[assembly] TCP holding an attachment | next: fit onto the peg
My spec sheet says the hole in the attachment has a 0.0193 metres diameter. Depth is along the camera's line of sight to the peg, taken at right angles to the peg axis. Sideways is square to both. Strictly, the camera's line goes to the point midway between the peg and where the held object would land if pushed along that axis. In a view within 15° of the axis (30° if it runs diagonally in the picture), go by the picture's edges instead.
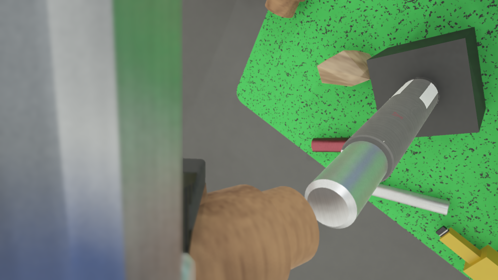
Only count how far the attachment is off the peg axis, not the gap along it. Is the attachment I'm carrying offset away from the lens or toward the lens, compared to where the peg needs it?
It's offset away from the lens.
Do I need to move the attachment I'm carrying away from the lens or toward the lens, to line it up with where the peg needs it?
I need to move it toward the lens.
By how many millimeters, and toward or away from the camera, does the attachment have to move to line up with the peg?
6.3 mm toward the camera.
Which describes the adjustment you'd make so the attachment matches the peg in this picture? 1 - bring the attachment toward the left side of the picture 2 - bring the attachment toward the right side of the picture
2
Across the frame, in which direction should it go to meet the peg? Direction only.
right
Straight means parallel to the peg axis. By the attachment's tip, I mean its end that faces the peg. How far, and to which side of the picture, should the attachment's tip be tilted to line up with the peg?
19.6° to the left
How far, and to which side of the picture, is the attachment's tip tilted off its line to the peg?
19.6° to the right
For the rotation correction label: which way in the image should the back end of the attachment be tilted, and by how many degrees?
Right, 19.6°
